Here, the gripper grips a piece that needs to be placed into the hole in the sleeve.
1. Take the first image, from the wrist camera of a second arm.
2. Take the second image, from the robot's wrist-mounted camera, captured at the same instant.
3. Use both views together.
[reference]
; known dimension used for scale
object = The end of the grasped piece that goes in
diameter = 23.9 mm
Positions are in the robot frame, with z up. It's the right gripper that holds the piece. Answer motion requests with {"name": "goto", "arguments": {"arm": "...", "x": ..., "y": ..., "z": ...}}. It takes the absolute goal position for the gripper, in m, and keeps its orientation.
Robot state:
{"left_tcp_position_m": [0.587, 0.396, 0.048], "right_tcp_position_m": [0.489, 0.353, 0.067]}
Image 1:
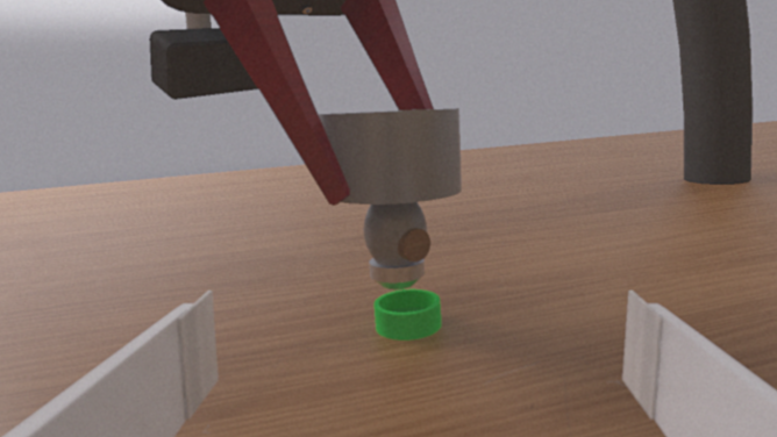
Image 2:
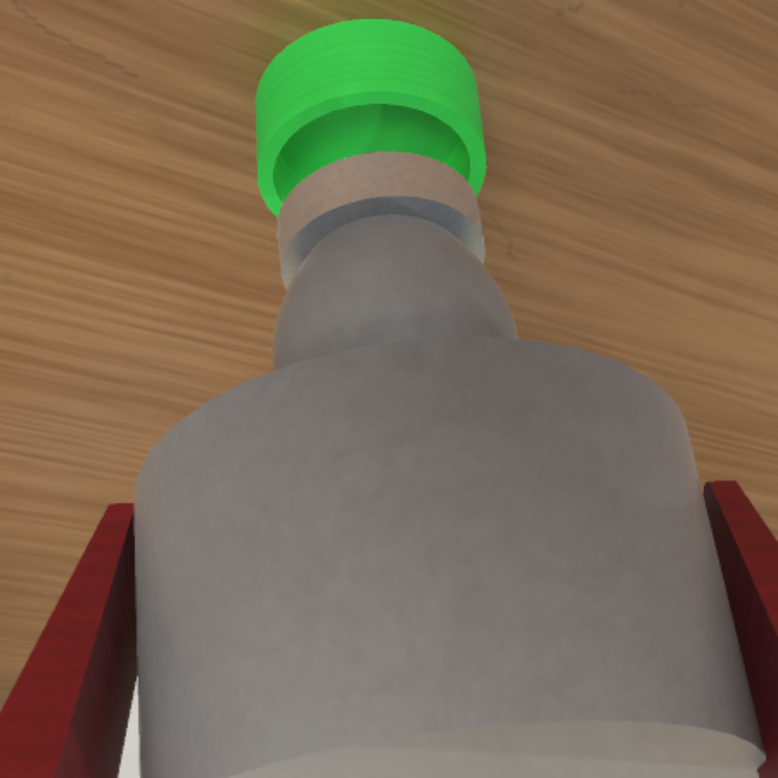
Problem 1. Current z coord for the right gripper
0.067

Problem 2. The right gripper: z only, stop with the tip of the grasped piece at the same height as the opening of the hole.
{"name": "goto", "arguments": {"arm": "right", "x": 0.489, "y": 0.353, "z": 0.061}}
